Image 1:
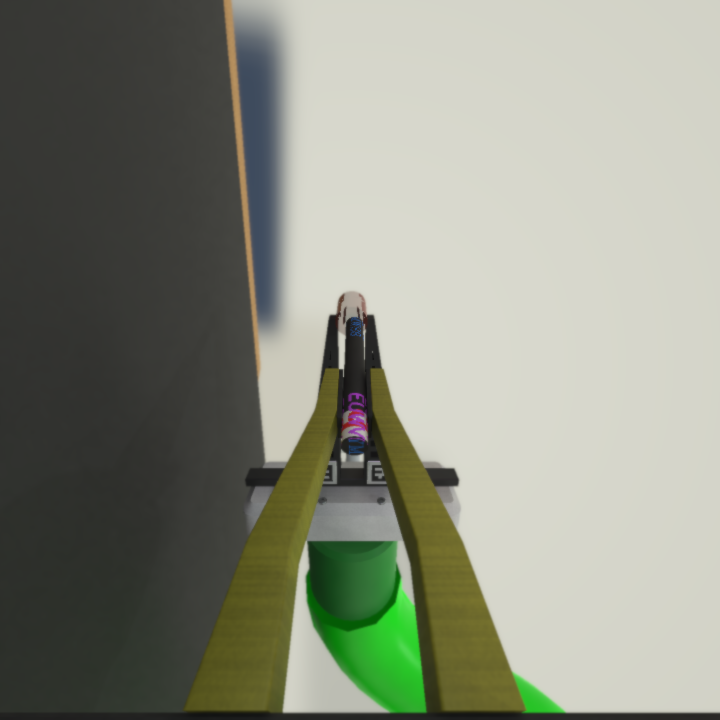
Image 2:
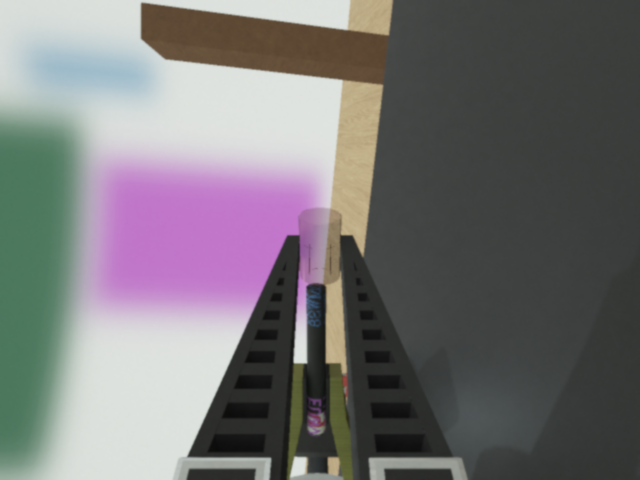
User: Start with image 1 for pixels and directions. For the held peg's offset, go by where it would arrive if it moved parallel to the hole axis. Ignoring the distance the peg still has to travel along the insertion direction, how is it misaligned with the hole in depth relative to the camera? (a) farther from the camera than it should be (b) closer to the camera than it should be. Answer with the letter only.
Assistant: b
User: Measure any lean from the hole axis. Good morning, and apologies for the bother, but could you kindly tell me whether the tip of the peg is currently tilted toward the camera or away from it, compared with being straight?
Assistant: Toward
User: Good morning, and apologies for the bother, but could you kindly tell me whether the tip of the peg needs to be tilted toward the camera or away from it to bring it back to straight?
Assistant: Away
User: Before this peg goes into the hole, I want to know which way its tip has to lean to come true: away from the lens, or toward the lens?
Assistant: Away from the lens
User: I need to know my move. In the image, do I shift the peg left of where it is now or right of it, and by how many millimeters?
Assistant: Left of it, 1 mm
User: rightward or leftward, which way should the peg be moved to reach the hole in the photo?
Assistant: leftward
